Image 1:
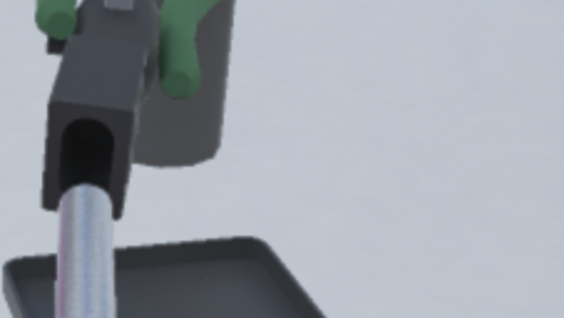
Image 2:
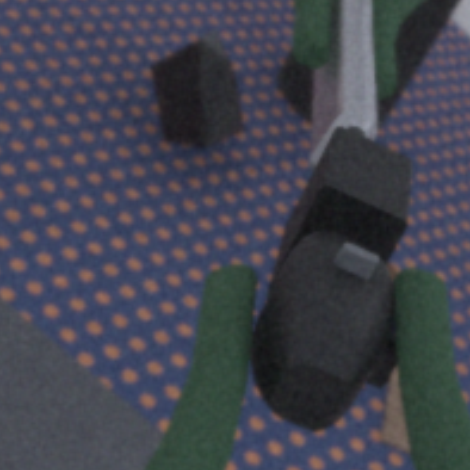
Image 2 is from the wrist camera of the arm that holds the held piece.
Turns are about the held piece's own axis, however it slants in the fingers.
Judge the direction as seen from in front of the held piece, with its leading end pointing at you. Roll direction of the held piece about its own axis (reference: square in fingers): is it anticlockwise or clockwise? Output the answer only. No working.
Anticlockwise
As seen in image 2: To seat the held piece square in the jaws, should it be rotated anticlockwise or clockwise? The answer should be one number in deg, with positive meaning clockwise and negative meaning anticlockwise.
-23
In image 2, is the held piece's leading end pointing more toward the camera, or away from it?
Away
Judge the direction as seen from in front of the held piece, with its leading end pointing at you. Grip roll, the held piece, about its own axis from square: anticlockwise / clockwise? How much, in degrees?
23° anticlockwise
